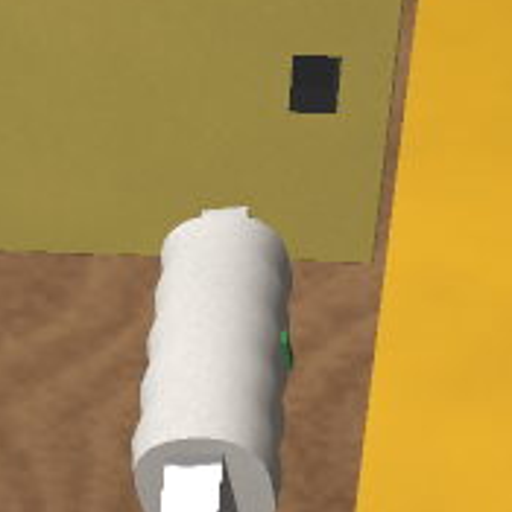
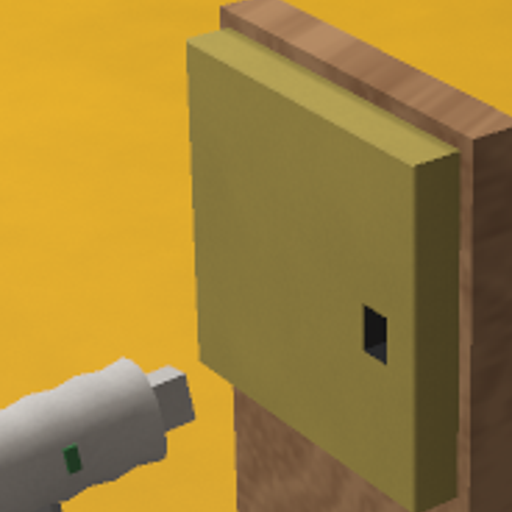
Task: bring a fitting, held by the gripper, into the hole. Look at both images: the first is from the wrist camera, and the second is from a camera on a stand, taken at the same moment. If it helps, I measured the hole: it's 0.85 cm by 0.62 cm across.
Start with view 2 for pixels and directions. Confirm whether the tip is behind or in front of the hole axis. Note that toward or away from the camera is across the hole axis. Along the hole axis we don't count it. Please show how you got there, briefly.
View 2: tip at [183, 392], hole at [374, 334]
View 1: tip at [230, 232], hole at [314, 84]
Let g be the gap along the axis, d the offset away from view 2's camera, and s the offset downward in view 2
s ≈ -2.0 mm
In view 2 it looks 29.6 mm out along the axis: 0.86 g + 0.51 d = 29.6
In view 1 it looks -11.5 mm across the axis (right is positive): -0.91 d + 0.42 s = -11.5
Solving: g = 27.5 mm, d = 11.7 mm
Answer: behind
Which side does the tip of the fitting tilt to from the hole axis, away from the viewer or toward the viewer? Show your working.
If it were straight, the fitting would be seen about 64° from end-on
It's seen about 70° from end-on
Its tail end leans 70 - 64 = 6° away from the viewer, so its tip points toward the viewer
Answer: toward
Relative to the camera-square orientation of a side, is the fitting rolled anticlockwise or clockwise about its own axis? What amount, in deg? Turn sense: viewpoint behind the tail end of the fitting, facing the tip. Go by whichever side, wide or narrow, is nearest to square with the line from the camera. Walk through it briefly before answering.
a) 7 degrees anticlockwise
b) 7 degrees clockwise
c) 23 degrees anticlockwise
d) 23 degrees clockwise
Across its tip, its midline runs from [177, 369] to [188, 415]
Square to the camera, that would run from [173, 368] to [192, 415]
So it's rolled about 23° clockwise
Answer: d
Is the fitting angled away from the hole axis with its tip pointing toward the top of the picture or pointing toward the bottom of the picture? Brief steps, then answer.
Tip at [183, 392]
20 mm back along its center line: [58, 443]
If it were straight, that would be at [62, 437]
The difference has a component of 4.5 px toward the bottom of the picture
At about 6.85 px/mm, that's 4.5 / 6.85 = 0.7 mm
Its tail end leans asin(0.7 / 20) = 2° that way, so its tip points toward the top of the picture
Answer: up
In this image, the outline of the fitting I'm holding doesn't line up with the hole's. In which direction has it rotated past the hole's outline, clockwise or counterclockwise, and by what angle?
Counterclockwise, 12°.
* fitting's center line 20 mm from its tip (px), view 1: [218, 349]
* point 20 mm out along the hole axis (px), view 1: [323, 166]
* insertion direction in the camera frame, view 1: [0.07, -0.56, 0.82]
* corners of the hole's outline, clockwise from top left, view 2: [362, 303], [386, 318], [386, 365], [363, 350]
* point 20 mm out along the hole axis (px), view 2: [264, 376]
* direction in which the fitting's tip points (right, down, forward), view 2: [0.75, -0.28, 0.60]
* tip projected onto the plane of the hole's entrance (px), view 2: [334, 335]
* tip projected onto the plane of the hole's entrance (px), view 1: [228, 115]
